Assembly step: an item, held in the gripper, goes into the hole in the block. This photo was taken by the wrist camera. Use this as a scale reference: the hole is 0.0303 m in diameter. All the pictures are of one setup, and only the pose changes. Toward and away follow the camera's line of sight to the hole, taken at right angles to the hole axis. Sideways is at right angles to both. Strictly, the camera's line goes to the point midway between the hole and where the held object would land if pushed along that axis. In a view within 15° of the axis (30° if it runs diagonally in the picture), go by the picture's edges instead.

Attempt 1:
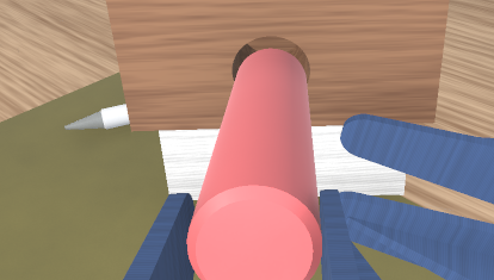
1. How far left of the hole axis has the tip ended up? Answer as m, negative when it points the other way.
-0.0003
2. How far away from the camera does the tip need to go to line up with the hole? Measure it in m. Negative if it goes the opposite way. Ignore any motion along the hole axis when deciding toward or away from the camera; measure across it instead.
-0.0022
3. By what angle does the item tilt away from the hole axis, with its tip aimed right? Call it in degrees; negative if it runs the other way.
1
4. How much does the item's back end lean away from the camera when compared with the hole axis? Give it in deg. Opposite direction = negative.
-13
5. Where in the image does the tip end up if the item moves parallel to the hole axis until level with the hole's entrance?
(271, 76)
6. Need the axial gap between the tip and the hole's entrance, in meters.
0.0037 m

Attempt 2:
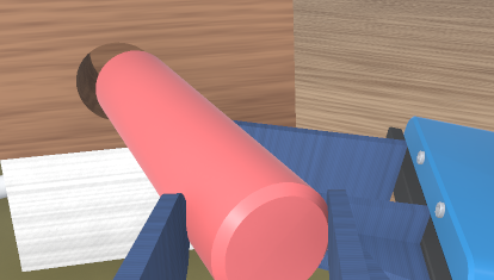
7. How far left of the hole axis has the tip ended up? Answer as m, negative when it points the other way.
-0.0049
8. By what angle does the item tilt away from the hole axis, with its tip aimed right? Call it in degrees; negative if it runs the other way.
-16
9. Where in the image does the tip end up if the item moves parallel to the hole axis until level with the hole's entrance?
(133, 82)
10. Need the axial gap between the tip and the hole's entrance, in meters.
0.0041 m

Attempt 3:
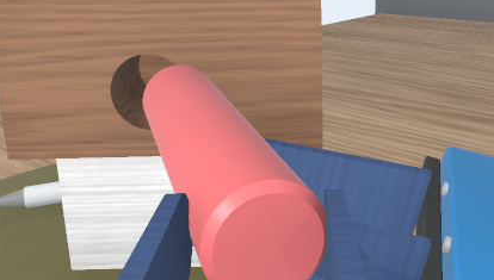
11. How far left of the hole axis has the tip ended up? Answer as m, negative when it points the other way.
-0.0117
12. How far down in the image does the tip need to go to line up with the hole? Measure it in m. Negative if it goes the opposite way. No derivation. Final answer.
-0.0014
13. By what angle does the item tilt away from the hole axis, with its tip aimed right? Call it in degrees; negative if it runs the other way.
-19
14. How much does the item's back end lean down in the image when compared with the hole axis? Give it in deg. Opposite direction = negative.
0
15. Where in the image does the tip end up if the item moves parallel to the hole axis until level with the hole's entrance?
(180, 96)
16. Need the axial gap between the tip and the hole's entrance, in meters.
0.0039 m

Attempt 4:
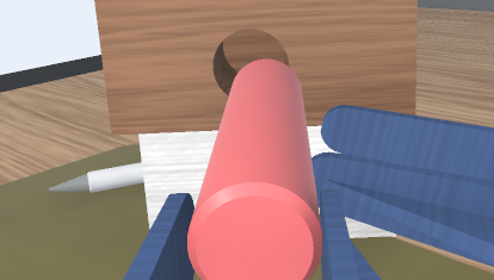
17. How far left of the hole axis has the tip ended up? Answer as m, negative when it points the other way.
-0.0063
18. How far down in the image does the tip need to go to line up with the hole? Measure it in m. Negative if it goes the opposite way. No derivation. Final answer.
-0.0079
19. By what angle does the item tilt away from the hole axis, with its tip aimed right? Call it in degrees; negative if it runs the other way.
0
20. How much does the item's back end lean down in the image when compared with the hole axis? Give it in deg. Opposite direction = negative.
0
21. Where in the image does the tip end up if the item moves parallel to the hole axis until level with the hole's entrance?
(267, 86)
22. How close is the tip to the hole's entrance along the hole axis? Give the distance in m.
Can't tell exactly from nearly end-on: probably 0.0000 to 0.0200 m. A side view would settle it.

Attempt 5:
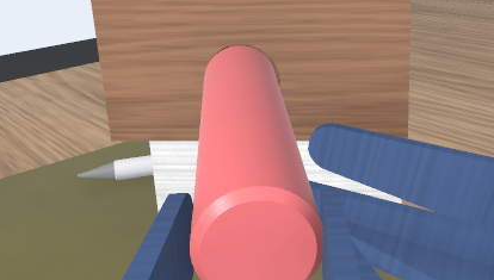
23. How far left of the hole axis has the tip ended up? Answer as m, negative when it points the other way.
-0.0010
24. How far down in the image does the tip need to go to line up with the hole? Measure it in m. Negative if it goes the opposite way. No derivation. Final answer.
0.0041
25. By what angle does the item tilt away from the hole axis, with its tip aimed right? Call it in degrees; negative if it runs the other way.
-12
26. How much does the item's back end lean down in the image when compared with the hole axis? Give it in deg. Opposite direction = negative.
0
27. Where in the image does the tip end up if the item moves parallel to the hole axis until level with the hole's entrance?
(244, 71)
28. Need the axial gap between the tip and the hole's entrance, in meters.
0.0105 m

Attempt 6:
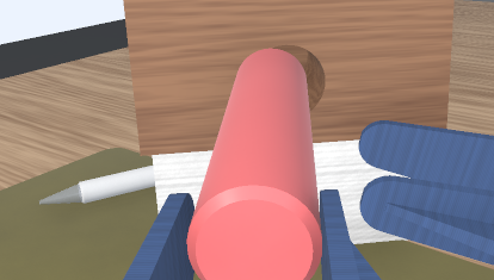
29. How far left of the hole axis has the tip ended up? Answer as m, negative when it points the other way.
0.0053
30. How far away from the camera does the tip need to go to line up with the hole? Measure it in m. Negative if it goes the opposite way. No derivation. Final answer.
0.0034
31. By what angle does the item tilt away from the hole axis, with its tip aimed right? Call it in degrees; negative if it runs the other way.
7
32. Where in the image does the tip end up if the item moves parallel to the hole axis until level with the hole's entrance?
(271, 80)
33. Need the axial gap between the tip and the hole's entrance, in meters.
0.0016 m

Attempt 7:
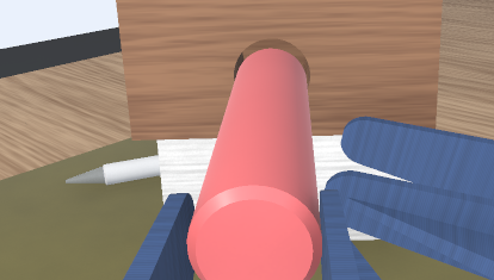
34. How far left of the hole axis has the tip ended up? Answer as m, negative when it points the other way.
0.0000
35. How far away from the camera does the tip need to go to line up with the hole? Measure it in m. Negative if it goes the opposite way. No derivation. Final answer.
0.0000
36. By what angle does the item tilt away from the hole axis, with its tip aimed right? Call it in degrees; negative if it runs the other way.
0
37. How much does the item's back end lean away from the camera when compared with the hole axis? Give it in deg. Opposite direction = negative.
0
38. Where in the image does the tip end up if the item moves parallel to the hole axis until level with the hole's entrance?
(272, 76)
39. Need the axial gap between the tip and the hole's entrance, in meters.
0.0076 m

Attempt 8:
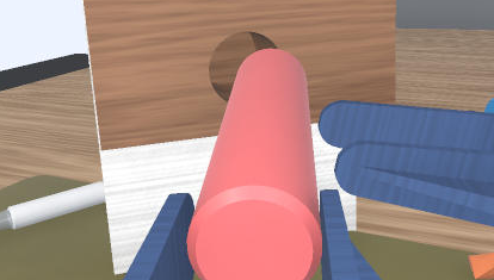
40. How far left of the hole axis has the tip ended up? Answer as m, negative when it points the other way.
-0.0068
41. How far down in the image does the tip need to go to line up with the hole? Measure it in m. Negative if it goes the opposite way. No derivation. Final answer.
-0.0029
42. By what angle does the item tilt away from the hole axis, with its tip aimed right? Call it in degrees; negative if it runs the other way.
18
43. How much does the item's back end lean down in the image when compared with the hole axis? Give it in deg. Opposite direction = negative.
5
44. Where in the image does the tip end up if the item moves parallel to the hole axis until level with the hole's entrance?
(263, 75)
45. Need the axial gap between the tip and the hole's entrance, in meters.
0.0123 m
